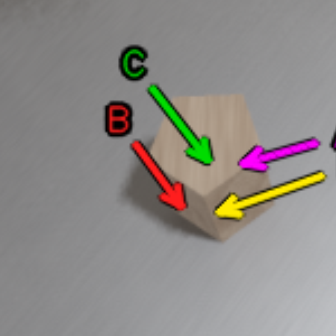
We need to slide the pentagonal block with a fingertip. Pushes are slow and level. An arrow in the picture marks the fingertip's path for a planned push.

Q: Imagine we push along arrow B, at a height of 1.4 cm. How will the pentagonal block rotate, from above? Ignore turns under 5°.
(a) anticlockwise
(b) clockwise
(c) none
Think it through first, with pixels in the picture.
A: The push goes from [136, 144] to [181, 205].
In the picture, it goes mostly down.
The center of mass is at [215, 166]. Projected to the push's height, it's at [219, 176].
The push's line passes left of the center of mass.
Pushing down, left of the center of mass, turns it counterclockwise.
Answer: a
